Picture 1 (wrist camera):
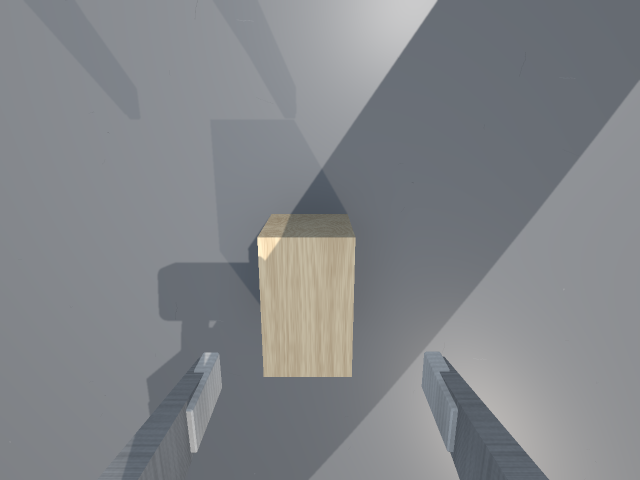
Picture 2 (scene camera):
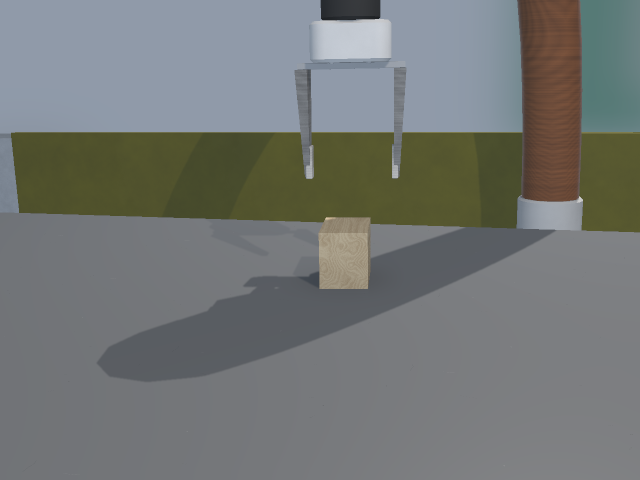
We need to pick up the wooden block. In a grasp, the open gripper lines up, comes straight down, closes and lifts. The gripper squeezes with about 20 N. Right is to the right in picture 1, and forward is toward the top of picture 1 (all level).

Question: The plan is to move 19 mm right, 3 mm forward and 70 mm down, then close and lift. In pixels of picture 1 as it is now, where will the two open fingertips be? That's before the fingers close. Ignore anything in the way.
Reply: (287, 290) and (424, 289)

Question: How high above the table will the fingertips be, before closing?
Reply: 31 mm

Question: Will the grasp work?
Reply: No

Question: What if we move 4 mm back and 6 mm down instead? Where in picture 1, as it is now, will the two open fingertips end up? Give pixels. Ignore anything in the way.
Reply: (225, 370) and (417, 369)
